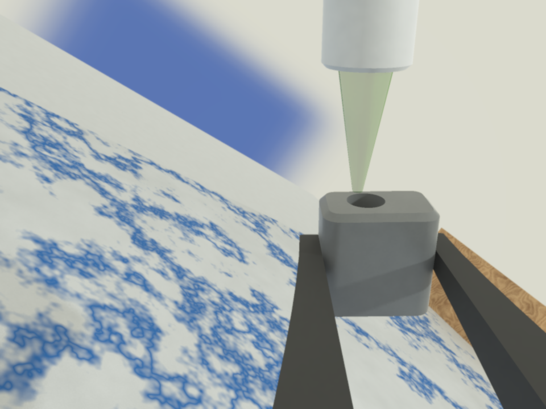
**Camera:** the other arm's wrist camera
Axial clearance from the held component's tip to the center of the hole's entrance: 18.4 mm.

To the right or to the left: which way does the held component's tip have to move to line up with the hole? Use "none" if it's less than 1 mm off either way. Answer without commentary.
right
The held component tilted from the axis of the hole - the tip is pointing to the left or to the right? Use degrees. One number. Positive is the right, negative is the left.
-1
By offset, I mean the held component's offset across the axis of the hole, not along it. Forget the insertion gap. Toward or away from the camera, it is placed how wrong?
Too much toward the camera
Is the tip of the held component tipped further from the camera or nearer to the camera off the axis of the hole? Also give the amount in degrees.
0 degrees
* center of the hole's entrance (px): [365, 200]
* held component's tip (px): [357, 191]
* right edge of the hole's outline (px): [385, 201]
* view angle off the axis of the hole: 68 degrees
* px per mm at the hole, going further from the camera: 1.2
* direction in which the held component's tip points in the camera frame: [0.00, 0.92, 0.39]
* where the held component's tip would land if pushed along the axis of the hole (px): [353, 259]
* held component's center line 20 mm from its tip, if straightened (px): [362, 105]
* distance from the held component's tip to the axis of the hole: 40 mm
